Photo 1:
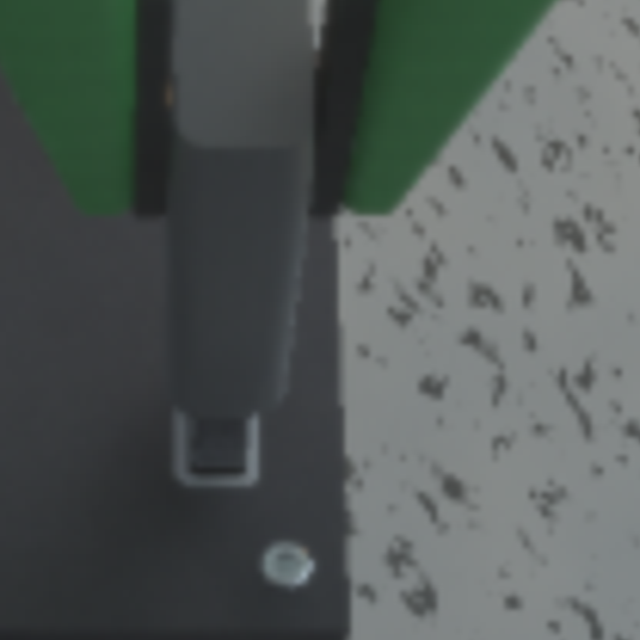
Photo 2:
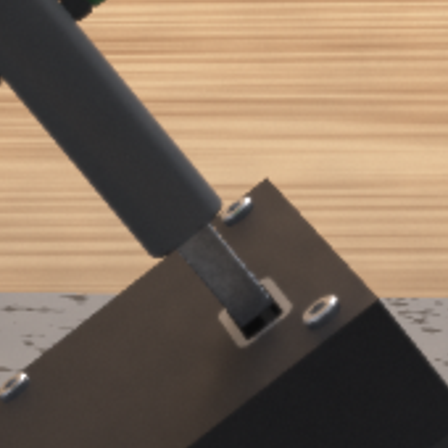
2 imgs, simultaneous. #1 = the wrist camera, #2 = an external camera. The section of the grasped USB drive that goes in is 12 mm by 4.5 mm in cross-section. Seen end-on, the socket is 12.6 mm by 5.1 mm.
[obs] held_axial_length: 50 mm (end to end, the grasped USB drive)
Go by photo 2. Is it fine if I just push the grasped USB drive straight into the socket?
Yes. It's lined up and straight, so push it straight in.
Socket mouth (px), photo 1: x=216, y=410
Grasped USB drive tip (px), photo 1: x=219, y=404
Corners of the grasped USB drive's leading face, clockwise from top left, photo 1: x=192, y=343, x=243, y=343, x=246, y=467, x=194, y=468
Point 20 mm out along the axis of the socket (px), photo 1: x=227, y=296
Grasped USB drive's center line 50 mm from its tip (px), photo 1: x=243, y=60
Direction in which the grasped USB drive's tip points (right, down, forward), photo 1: [0.01, 0.32, 0.95]
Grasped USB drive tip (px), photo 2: x=248, y=302
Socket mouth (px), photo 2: x=254, y=312
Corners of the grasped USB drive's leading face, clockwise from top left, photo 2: x=222, y=300, x=253, y=275, x=275, y=303, x=242, y=329
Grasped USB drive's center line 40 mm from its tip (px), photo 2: x=22, y=28
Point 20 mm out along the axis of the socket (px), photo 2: x=144, y=176
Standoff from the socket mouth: 1.4 mm
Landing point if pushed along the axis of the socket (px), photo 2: x=256, y=311
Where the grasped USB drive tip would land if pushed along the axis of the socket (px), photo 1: x=218, y=412
